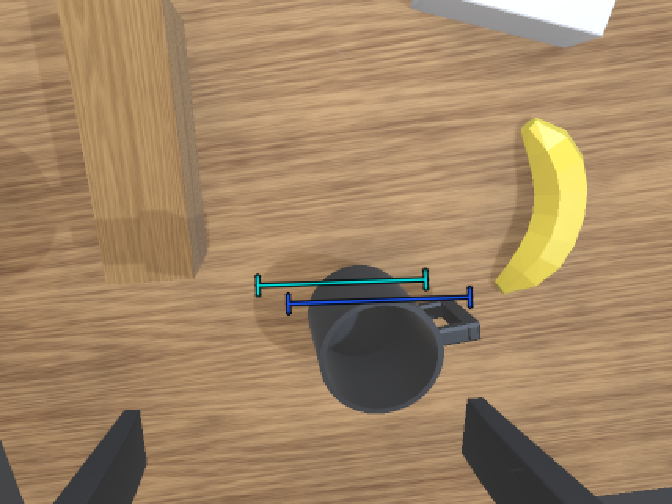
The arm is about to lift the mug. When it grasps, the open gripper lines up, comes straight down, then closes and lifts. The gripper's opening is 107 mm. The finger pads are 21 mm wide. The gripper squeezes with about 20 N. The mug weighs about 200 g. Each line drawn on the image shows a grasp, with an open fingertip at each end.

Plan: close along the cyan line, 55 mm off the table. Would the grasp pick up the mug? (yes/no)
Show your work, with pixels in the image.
Open fingertips: (258, 285) and (425, 279)
Way in: clear.
The fingers overlap it by 31 mm from their tips.
They only catch its edge, so the first finger pushes it aside.
Answer: no
